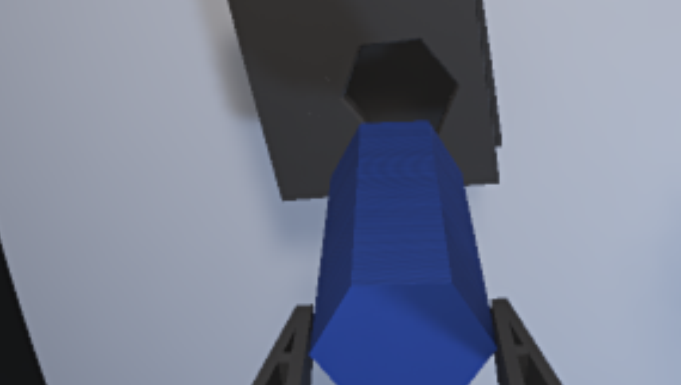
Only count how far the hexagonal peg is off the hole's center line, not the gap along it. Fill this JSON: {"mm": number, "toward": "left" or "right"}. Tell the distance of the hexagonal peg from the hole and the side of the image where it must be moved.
{"mm": 8.1, "toward": "left"}

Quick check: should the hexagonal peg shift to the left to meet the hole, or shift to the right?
It should shift to the left.

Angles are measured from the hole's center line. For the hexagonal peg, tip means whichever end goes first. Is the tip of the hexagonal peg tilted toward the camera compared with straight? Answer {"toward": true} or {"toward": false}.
{"toward": false}

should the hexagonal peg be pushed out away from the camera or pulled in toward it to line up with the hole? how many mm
pulled in toward the camera, 7.7 mm

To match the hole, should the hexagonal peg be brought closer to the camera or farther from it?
Closer

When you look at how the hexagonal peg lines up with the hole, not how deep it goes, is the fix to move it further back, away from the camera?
No

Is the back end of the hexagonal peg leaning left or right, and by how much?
Right, 9°

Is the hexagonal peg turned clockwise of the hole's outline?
Yes.

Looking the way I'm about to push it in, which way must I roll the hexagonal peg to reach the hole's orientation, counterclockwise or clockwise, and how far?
Counterclockwise, 8°.

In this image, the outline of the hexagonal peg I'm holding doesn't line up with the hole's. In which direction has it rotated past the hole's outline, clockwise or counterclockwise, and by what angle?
Clockwise, 8°.
